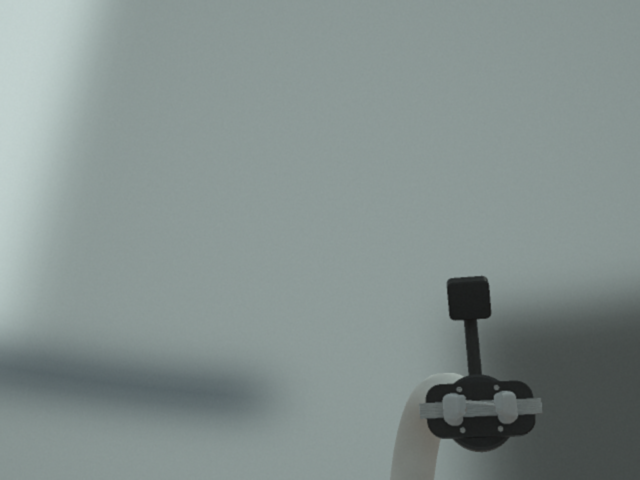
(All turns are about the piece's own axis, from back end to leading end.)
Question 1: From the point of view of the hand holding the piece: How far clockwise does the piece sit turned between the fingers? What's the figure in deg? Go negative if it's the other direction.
-8.3
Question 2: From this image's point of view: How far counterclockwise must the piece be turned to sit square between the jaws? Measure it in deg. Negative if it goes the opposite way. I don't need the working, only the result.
8.3
